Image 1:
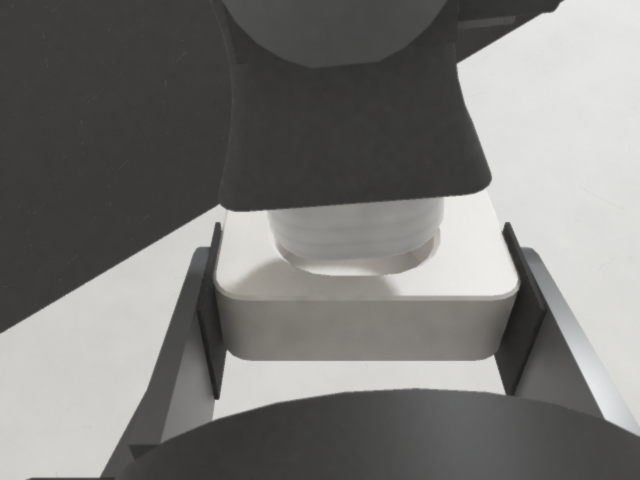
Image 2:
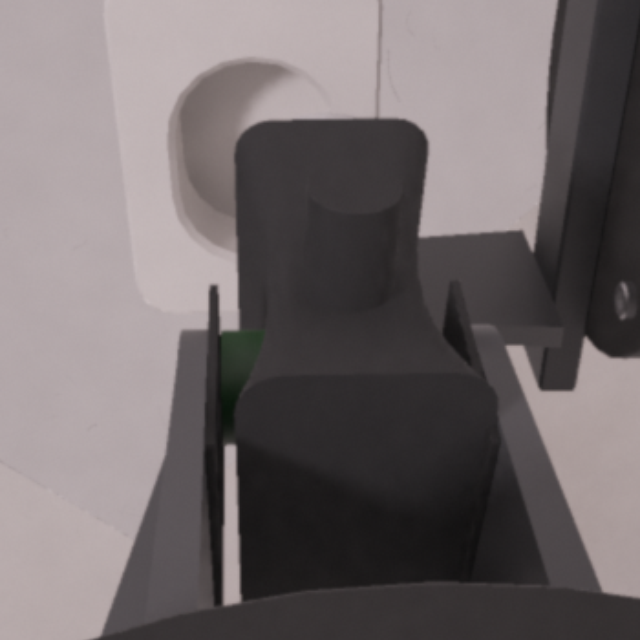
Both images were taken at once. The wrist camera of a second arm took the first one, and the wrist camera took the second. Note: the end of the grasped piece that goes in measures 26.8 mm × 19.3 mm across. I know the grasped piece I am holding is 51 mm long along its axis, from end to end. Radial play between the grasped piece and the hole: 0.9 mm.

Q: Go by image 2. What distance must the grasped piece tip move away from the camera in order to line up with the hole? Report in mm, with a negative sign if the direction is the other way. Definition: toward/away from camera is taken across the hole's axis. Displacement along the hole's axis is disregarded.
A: -0.8
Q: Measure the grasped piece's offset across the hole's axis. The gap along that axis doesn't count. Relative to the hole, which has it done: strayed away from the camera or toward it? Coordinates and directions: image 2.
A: away
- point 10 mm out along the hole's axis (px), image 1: x=356, y=183
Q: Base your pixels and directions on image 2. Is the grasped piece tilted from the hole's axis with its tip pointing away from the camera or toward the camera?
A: toward
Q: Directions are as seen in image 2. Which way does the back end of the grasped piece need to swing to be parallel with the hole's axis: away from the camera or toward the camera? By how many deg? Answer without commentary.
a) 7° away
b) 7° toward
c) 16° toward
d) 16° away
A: b
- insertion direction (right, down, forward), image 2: [0.00, -0.57, 0.82]
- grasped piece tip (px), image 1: x=356, y=218
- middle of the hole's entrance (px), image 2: x=255, y=167
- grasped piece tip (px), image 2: x=320, y=201
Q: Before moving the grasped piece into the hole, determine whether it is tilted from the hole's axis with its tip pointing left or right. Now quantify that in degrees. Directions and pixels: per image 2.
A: 0°
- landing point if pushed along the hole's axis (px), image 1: x=353, y=261
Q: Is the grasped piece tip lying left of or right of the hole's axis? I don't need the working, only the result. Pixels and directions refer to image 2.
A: right
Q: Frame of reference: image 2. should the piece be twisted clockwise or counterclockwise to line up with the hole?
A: counterclockwise
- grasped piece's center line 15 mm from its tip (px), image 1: x=348, y=134
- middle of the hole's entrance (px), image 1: x=353, y=229
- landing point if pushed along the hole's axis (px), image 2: x=316, y=168
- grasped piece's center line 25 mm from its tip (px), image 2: x=335, y=331
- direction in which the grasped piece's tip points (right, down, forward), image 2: [-0.02, -0.66, 0.75]
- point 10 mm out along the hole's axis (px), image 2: x=255, y=202
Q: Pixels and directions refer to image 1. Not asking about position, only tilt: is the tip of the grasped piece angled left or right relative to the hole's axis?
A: right
